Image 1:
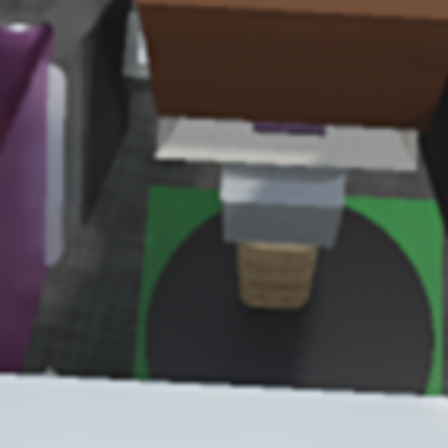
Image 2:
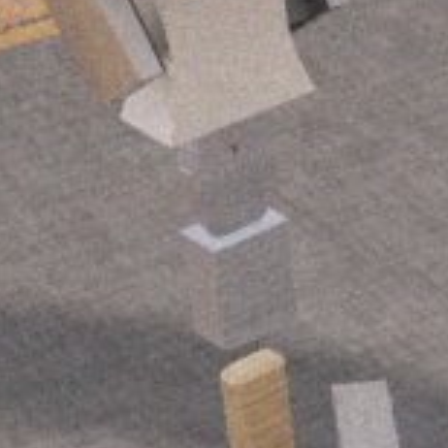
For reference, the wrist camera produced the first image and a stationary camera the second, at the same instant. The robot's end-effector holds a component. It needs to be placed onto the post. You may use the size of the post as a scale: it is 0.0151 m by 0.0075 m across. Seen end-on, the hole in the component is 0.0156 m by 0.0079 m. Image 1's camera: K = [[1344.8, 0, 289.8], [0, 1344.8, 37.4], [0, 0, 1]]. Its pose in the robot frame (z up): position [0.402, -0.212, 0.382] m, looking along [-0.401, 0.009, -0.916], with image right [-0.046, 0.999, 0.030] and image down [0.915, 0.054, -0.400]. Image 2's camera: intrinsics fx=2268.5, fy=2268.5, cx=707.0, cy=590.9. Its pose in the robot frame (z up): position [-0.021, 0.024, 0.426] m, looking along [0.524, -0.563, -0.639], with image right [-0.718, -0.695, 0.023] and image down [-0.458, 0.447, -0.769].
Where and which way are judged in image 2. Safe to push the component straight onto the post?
Yes. It's lined up and straight, so slide it straight on.
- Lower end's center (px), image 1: (280, 212)
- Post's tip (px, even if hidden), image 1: (279, 226)
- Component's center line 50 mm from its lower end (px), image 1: (288, 113)
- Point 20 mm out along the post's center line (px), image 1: (282, 194)
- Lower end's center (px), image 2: (247, 324)
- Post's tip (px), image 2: (251, 360)
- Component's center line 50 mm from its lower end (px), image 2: (220, 116)
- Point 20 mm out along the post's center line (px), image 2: (241, 282)
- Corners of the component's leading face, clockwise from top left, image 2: (194, 331), (266, 297), (299, 318), (227, 353)
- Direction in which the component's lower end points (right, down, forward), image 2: [-0.02, 0.77, 0.64]
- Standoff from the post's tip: 9 mm
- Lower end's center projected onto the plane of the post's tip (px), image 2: (251, 360)
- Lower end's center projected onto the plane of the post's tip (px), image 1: (279, 226)
